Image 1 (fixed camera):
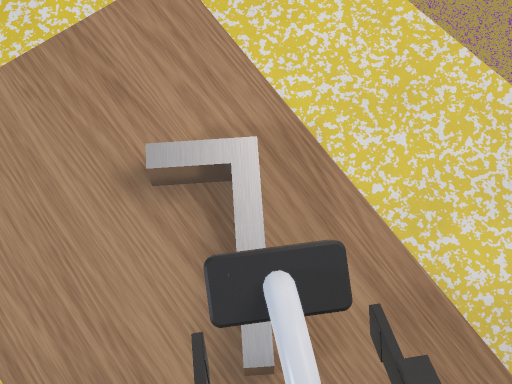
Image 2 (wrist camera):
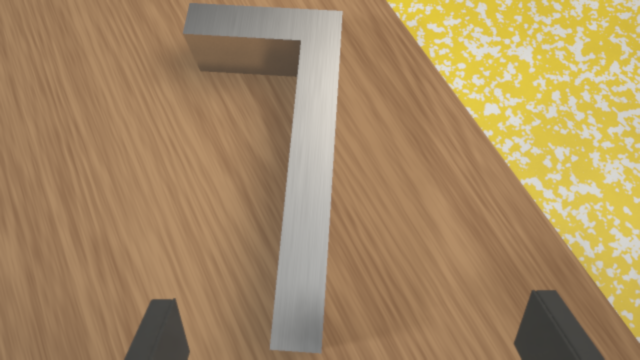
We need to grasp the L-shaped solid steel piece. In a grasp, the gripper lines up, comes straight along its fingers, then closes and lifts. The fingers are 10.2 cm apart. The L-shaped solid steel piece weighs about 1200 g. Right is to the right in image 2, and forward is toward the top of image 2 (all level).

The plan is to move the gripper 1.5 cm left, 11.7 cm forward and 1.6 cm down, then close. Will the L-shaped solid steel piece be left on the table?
Yes.

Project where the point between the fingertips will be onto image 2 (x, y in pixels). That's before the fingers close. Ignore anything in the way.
(309, 37)

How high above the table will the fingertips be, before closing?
6.1 cm

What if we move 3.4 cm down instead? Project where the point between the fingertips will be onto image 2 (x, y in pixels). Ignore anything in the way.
(346, 322)

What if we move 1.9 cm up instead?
(359, 321)

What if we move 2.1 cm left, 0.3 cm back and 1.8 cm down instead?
(286, 330)
